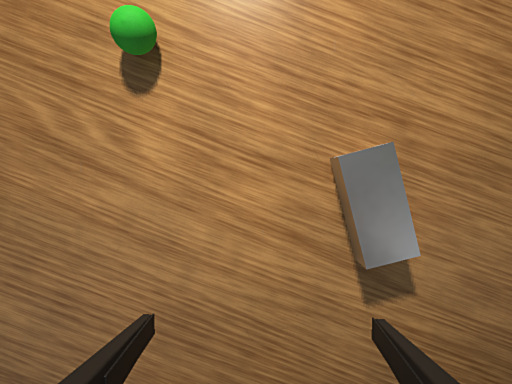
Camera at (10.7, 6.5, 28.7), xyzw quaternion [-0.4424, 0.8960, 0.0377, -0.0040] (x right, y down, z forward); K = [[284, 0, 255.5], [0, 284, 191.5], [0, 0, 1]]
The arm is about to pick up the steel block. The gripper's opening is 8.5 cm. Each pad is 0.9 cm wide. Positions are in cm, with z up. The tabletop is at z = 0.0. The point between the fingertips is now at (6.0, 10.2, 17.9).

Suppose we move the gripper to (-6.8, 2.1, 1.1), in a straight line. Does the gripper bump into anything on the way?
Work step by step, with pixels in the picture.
Path of the gripper's tip: (262, 325) to (407, 286)
Height above the table: 17.9 cm to 1.1 cm
Nothing is in the way.
Answer: No

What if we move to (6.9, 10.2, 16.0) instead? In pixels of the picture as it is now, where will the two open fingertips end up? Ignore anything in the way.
(158, 286) and (343, 289)

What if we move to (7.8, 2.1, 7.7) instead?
(277, 166) and (394, 167)

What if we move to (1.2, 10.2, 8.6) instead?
(244, 306) and (361, 308)

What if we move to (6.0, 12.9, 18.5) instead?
(94, 372) and (319, 378)

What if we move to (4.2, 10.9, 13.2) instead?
(197, 309) and (348, 312)
